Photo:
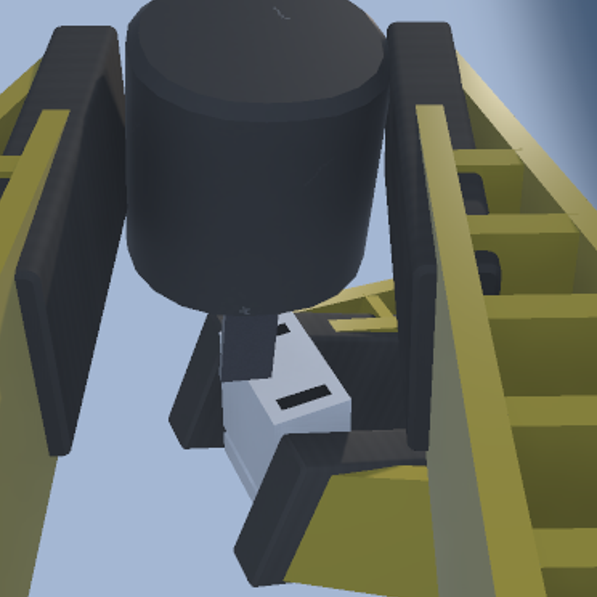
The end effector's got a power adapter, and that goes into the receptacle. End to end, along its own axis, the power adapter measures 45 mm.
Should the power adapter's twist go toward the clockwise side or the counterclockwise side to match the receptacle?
counterclockwise
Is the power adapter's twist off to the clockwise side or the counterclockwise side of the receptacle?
clockwise
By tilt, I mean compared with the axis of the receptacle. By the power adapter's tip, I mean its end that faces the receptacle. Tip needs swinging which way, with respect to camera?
Toward the camera.
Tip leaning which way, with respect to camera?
Away from the camera.
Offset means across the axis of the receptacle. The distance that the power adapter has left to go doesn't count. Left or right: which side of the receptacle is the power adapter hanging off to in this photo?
left
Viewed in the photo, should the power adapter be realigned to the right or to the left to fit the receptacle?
Right
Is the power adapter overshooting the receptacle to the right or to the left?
left
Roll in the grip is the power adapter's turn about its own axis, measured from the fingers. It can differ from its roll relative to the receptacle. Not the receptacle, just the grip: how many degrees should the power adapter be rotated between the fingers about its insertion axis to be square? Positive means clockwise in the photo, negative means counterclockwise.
12°
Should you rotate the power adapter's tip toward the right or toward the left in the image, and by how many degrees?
Toward the right, 5°
